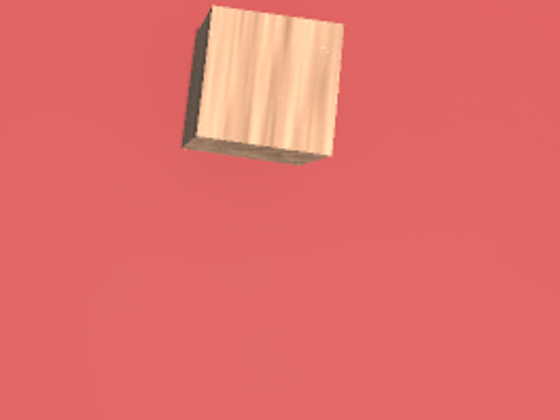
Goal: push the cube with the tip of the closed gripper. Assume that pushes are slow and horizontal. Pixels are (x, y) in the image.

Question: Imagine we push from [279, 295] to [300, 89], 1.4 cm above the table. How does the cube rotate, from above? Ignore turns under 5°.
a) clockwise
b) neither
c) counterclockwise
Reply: c
